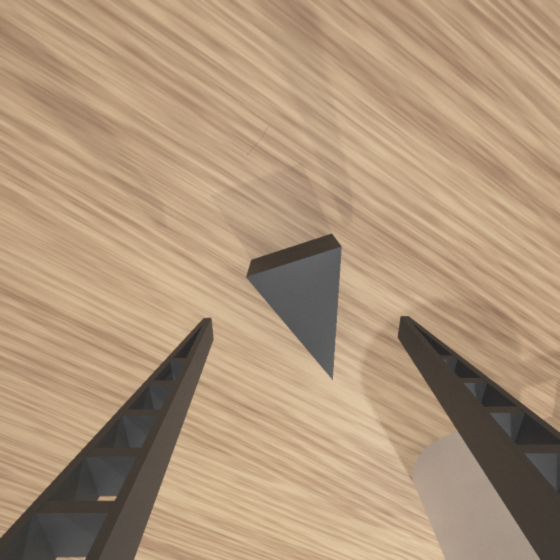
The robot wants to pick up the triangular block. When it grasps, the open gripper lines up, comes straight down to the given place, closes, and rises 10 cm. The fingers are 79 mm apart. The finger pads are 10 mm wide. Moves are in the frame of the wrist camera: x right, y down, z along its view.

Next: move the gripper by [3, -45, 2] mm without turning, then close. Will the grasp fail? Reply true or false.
true
